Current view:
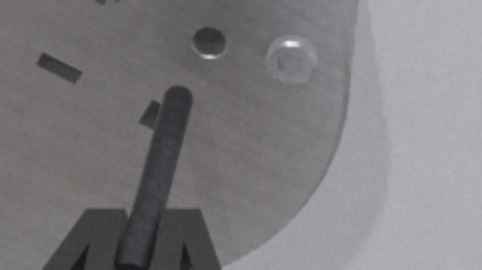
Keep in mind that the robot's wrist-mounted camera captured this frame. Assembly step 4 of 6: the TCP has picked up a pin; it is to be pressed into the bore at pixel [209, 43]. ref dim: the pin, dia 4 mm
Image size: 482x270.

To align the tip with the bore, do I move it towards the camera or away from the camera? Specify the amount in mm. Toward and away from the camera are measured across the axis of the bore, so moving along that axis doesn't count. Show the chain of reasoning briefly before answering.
Tip at (181, 88), bore at (209, 43)
Gap along the axis ≈ 3.2 mm
Pushed straight in, it lands at (185, 75)
Its miss has a component of 37.9 px away from the camera
Scale that way ≈ 6.08 px/mm
Offset = 37.9 / 6.08 = 6.2 mm
=> Towards, 6.2 mm
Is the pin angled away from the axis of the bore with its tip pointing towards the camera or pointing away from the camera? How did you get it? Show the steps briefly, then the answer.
Tip at (181, 88)
20 mm back along its center line: (147, 212)
If it were straight, that would be at (152, 182)
The difference has a component of 34.5 px away from the camera
At about 6.09 px/mm, that's 34.5 / 6.09 = 5.7 mm
Its tail end leans asin(5.7 / 20) = 17° that way, so its tip points towards the camera
=> Towards
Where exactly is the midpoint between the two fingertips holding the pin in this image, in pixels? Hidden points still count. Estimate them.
(147, 219)
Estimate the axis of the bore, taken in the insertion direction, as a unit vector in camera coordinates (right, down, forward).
[0.03, -0.62, 0.78]
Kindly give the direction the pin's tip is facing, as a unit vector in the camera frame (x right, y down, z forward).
[0.10, -0.81, 0.58]
